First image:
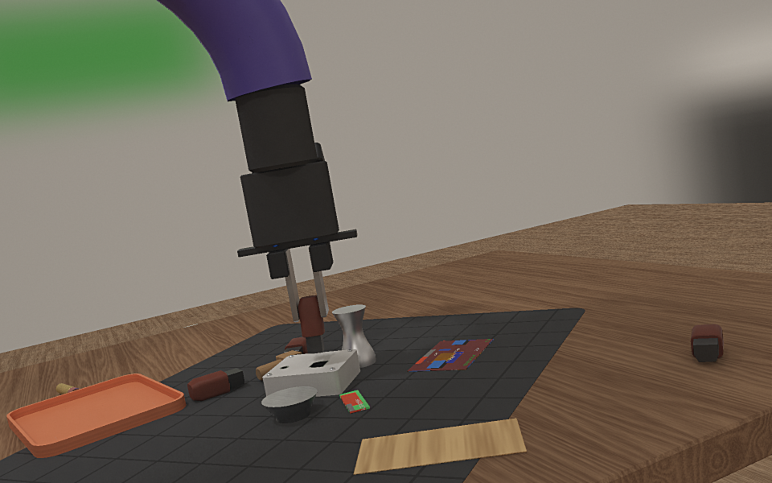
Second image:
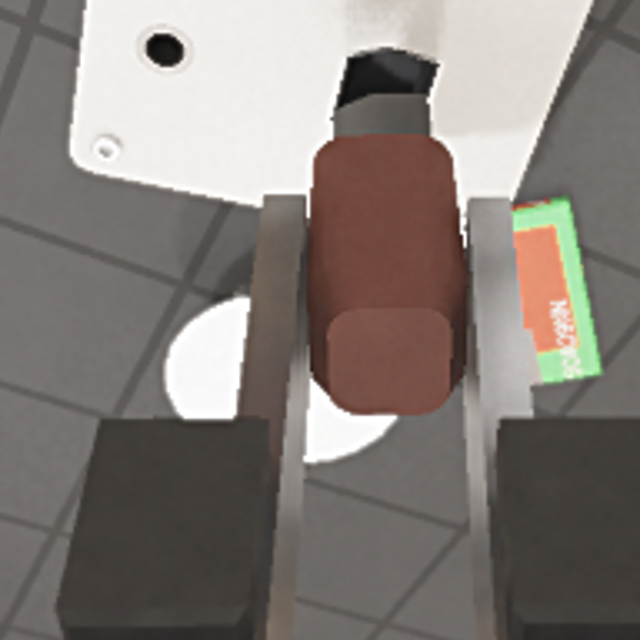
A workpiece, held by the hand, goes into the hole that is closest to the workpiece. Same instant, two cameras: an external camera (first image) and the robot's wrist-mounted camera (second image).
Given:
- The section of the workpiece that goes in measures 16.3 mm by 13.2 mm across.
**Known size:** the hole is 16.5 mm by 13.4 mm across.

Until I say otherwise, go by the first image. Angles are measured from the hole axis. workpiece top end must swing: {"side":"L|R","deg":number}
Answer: {"side":"L","deg":2}
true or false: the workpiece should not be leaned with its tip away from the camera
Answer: false
